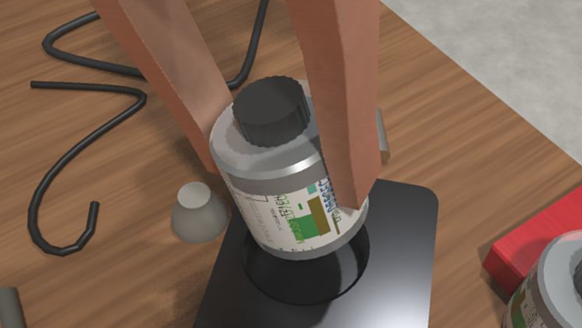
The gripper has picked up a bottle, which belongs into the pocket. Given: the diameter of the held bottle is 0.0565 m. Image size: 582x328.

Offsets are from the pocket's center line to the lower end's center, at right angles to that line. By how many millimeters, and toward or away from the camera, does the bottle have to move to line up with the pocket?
4.0 mm toward the camera.
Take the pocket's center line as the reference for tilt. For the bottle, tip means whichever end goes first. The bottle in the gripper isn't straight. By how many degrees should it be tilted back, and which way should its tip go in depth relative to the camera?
6°, tip away from the camera
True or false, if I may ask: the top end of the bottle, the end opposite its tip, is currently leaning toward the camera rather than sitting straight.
False
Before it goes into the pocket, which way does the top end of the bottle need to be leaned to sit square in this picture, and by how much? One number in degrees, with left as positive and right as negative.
-14°
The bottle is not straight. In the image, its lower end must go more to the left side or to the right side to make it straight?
left
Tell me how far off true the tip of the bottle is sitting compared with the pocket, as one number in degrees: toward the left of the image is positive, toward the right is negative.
-14°
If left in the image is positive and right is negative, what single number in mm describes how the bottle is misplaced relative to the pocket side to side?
-2.2 mm
